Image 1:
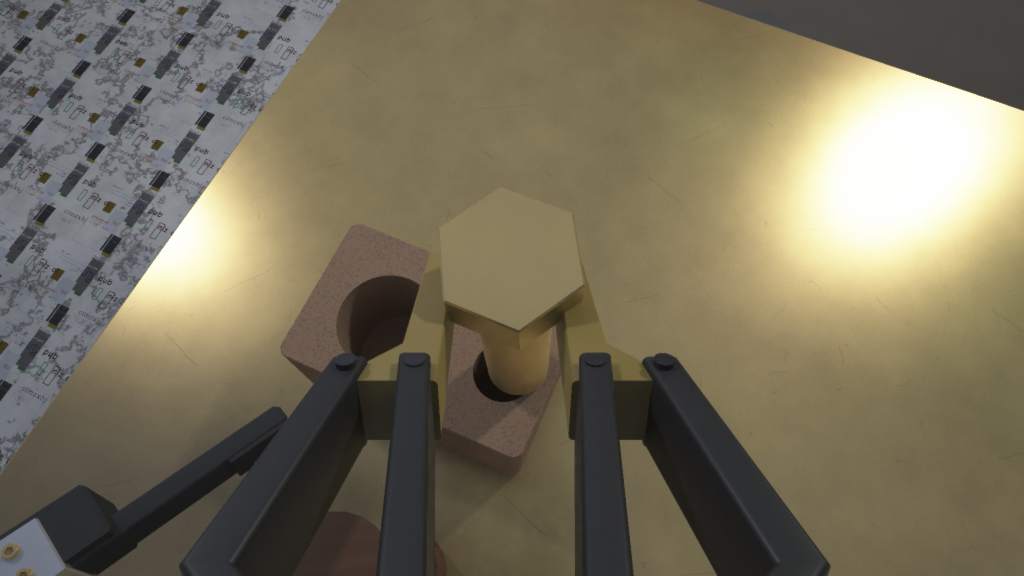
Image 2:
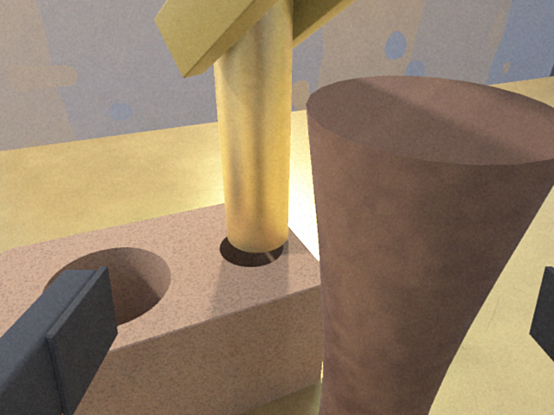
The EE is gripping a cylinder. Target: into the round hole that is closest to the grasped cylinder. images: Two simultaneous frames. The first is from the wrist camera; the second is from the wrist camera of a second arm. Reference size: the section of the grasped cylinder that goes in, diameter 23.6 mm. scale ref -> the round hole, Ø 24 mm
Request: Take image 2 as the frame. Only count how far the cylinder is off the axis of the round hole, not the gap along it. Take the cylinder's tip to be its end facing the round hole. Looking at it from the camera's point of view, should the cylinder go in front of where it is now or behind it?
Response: front

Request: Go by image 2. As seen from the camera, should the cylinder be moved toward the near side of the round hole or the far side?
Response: near

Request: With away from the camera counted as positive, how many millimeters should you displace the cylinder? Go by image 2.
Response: -5.6 mm

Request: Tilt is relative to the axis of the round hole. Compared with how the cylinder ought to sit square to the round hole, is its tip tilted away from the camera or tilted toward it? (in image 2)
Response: Away from the camera

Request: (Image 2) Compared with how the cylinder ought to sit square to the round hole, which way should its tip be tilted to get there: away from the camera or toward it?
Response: Toward it

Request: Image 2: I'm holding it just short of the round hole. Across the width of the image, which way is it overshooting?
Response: To the right.
